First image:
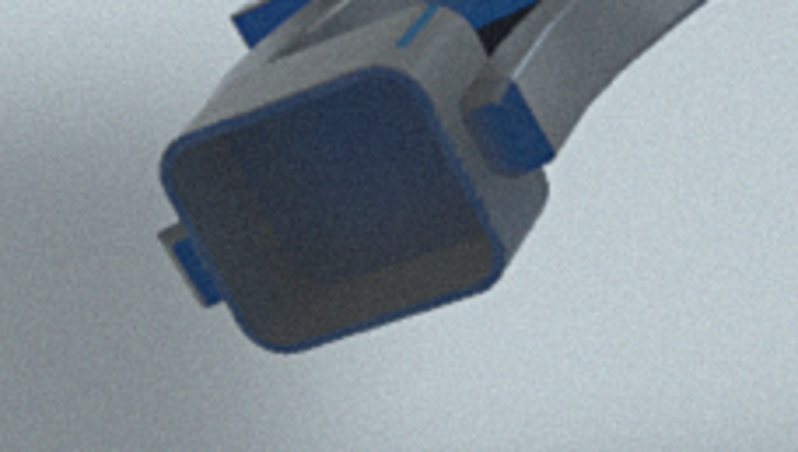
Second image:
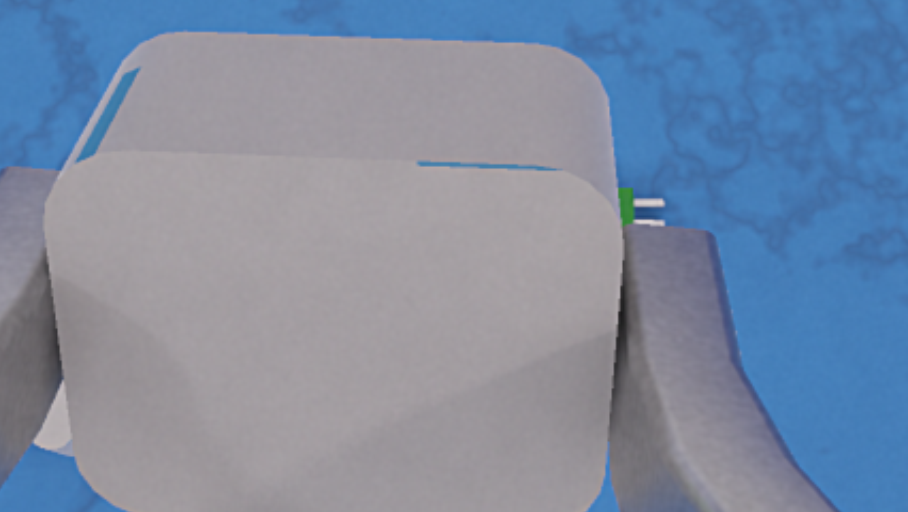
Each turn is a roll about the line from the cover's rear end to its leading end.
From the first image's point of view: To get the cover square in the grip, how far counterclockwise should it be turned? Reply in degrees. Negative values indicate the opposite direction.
3.6

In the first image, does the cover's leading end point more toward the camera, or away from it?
Toward

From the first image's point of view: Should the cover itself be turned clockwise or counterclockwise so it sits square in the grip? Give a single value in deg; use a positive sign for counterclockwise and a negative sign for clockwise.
3.6
